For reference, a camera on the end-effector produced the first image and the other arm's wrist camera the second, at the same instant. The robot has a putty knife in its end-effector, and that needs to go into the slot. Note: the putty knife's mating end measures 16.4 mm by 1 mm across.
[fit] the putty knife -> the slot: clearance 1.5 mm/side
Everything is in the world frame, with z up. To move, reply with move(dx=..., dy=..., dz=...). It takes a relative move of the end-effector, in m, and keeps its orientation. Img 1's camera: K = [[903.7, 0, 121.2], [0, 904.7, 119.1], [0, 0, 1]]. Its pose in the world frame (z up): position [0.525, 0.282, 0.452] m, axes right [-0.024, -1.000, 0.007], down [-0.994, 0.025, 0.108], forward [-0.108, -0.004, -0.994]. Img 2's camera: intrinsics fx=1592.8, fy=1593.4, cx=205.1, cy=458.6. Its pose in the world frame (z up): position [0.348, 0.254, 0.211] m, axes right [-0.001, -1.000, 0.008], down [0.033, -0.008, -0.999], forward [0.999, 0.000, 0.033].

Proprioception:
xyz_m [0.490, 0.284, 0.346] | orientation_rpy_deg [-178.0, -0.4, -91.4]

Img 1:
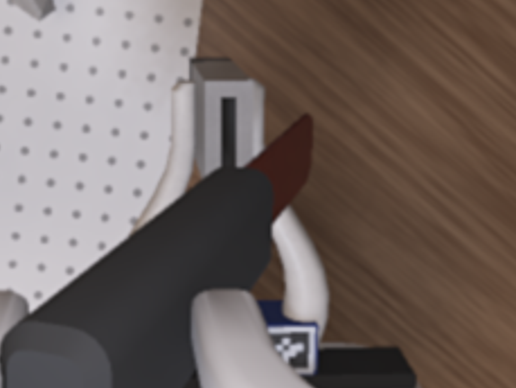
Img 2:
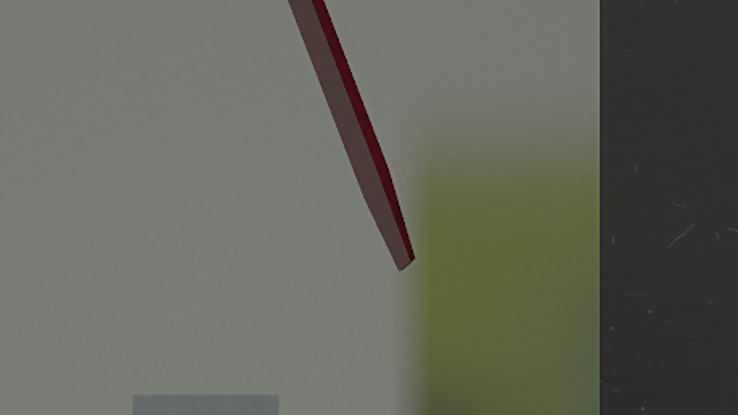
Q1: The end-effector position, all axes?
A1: [0.490, 0.284, 0.346]
